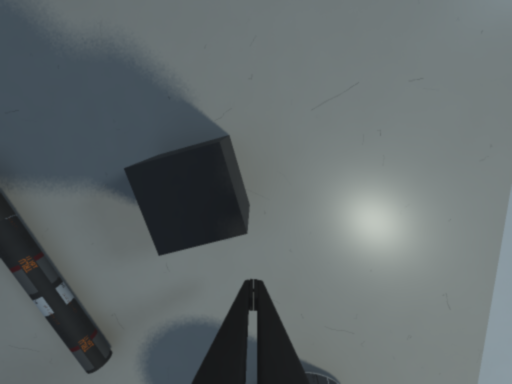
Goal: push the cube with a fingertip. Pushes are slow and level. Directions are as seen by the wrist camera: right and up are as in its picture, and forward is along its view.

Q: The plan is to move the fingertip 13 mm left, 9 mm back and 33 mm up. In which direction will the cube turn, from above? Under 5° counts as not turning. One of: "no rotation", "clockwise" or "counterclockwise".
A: counterclockwise

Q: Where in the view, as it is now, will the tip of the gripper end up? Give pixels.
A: (223, 216)

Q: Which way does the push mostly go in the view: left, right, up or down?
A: up

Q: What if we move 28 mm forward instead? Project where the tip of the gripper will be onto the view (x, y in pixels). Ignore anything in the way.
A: (254, 268)

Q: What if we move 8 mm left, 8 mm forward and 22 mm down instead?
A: (238, 323)

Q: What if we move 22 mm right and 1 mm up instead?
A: (301, 281)

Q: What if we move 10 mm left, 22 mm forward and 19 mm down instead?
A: (235, 305)

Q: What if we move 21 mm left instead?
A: (209, 284)

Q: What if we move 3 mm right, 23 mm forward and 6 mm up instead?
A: (259, 260)
